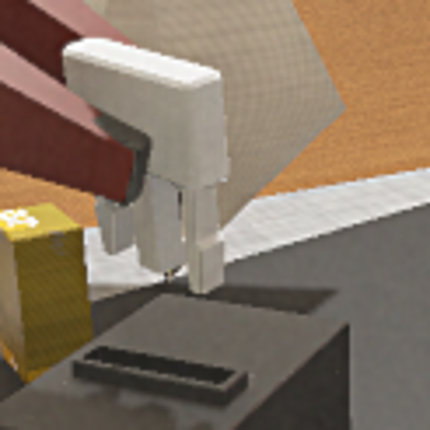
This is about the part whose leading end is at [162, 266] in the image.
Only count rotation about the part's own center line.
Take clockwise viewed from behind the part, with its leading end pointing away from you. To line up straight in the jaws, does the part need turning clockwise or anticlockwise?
anticlockwise
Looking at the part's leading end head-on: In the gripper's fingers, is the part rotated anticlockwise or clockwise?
anticlockwise
